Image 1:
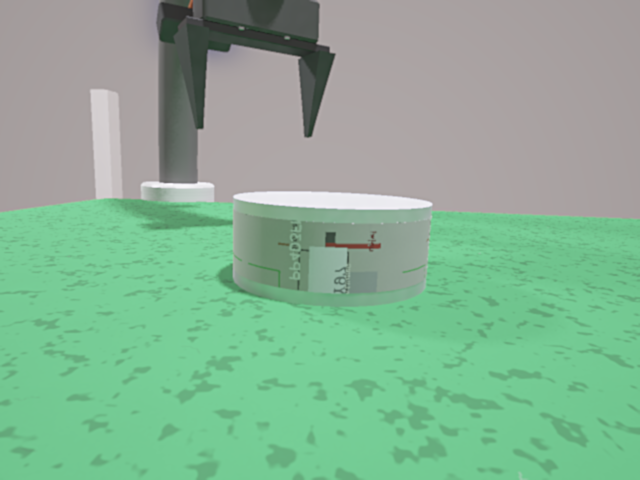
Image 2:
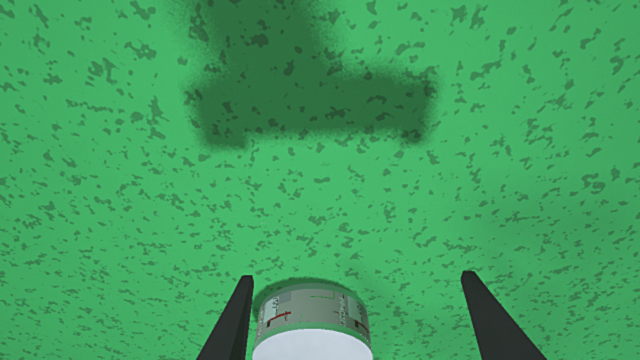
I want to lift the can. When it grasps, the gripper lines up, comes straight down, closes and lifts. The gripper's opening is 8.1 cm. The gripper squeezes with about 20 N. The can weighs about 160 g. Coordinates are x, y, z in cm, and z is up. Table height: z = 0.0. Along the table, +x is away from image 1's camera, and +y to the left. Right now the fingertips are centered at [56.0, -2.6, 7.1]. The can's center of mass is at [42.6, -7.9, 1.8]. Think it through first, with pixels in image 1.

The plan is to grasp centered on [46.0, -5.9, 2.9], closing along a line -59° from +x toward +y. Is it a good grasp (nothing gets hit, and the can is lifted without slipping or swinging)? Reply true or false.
Open fingertips: [216, 205] and [355, 203]
Their height above the table: 2.9 cm
Way in: clear.
The fingers overlap it by 0.6 cm from their tips.
They meet a corner or a slope.
That's too steep for friction to hold.
Answer: false
